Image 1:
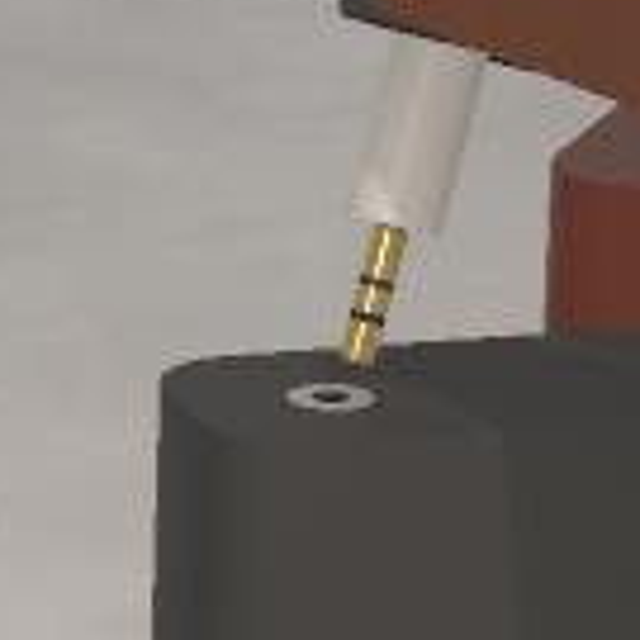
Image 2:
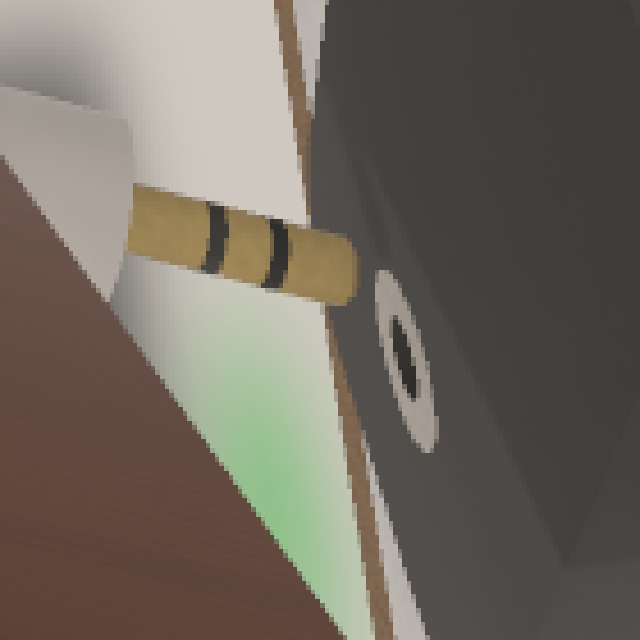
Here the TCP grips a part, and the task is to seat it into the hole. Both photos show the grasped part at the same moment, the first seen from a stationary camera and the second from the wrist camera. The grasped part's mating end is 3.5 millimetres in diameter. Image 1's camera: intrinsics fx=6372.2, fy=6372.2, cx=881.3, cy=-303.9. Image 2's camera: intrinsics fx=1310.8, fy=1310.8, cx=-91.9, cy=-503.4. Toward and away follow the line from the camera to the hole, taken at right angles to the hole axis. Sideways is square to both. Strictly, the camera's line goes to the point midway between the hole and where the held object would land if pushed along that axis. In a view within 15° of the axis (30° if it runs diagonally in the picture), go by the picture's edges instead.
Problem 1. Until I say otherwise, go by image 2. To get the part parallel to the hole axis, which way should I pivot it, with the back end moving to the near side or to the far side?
Far side
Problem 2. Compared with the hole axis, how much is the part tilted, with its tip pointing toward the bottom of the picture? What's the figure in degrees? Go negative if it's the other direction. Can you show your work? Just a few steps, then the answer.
Tip at (350, 273)
10 mm back along its center line: (176, 229)
If it were straight, that would be at (171, 291)
The difference has a component of 59.9 px toward the top of the picture
At about 20.97 px/mm, that's 59.9 / 20.97 = 2.9 mm
Its back end leans asin(2.9 / 10) = 17° that way, so its tip points toward the bottom of the picture
So: 17
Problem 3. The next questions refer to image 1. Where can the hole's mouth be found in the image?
(330, 397)
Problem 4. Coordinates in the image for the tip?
(355, 363)
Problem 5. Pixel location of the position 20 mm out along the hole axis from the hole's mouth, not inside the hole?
(338, 200)
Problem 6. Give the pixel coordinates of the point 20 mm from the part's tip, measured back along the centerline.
(408, 167)
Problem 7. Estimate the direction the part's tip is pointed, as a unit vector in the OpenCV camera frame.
[-0.25, 0.96, -0.11]
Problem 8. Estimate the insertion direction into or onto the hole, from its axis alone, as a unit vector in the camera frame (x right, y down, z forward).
[-0.05, 0.98, 0.18]
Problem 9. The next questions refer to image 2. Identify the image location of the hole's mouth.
(404, 357)
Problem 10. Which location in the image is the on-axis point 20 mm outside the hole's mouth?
(43, 393)
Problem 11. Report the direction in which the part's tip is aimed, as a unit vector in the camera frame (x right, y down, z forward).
[0.97, 0.25, 0.00]
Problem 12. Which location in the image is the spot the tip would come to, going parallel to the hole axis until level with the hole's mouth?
(391, 269)
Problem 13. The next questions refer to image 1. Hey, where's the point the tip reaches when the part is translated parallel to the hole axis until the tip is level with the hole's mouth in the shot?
(354, 386)
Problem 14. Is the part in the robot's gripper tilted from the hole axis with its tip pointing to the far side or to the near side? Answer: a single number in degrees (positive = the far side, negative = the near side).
-16
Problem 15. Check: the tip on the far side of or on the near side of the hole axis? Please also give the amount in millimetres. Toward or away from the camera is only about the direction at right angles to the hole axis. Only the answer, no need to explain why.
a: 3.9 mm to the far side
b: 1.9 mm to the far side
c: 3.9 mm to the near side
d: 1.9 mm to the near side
a
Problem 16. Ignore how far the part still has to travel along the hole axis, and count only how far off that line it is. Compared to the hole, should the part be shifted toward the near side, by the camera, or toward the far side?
Toward the near side, 3.9 mm.
